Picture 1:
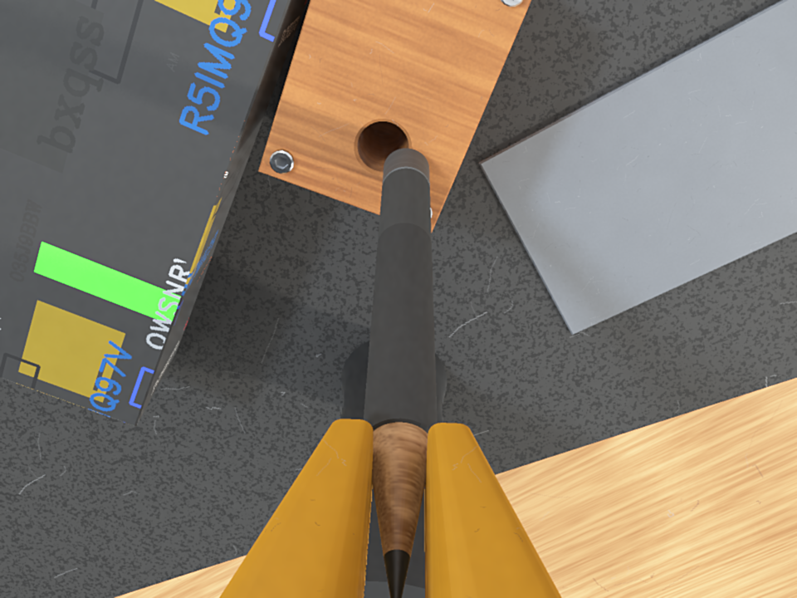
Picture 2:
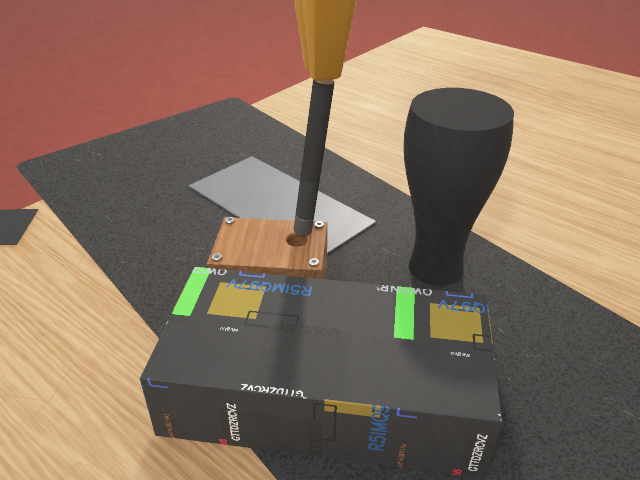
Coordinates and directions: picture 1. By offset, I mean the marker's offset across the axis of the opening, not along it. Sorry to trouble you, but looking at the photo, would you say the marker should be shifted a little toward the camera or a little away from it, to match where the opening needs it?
toward
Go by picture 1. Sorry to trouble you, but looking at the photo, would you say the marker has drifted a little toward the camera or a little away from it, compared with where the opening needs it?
away
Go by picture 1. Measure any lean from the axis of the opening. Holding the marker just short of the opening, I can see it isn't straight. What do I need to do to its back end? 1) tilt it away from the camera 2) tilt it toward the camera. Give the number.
2
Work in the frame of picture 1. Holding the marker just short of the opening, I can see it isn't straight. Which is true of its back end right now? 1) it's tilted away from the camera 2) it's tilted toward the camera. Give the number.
1
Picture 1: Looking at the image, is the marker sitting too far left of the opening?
No
